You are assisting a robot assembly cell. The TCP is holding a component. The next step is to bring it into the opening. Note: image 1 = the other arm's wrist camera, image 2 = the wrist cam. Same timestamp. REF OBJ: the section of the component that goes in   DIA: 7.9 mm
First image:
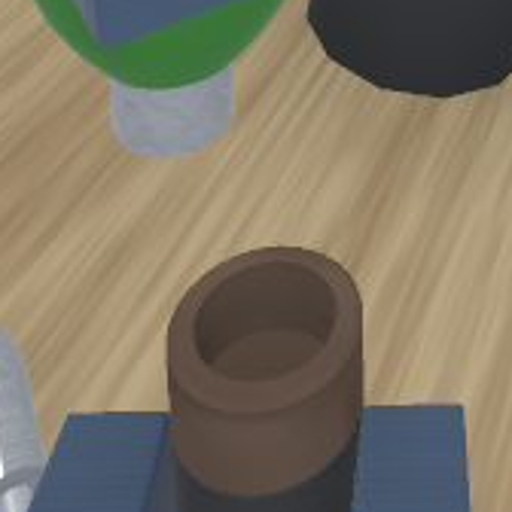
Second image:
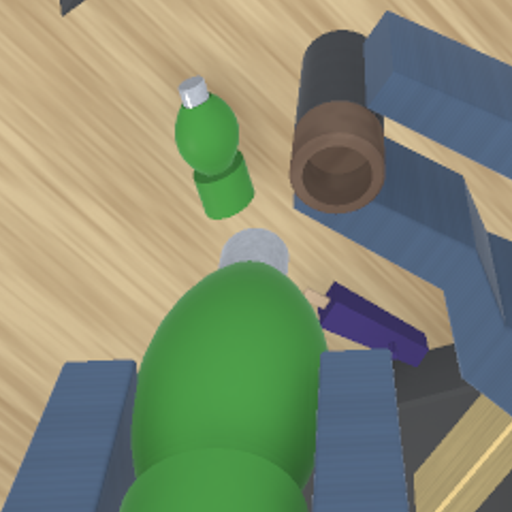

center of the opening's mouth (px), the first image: (265, 318)
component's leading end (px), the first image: (174, 117)
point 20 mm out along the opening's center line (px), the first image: (256, 47)
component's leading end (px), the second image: (255, 255)
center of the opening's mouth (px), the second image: (337, 176)
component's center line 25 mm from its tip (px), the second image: (220, 479)
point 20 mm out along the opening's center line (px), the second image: (331, 314)
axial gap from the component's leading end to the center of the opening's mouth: 9.7 mm
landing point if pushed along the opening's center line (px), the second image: (264, 193)
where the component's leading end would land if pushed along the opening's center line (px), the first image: (180, 237)

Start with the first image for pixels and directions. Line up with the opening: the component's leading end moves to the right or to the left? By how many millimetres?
right, 5.2 mm

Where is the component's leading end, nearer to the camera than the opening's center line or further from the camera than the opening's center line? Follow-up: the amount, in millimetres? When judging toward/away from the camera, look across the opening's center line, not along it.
further, 8.0 mm

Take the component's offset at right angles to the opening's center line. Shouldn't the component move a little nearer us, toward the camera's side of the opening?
Yes

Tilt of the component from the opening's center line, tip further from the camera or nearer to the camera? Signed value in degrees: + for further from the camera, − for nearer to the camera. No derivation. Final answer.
0

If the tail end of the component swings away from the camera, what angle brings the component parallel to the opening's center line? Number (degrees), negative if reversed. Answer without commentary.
0

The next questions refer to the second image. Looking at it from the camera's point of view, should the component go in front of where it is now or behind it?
front

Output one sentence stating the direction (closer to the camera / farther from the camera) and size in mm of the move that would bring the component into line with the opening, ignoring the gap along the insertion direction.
Move it 3.2 mm closer to the camera.
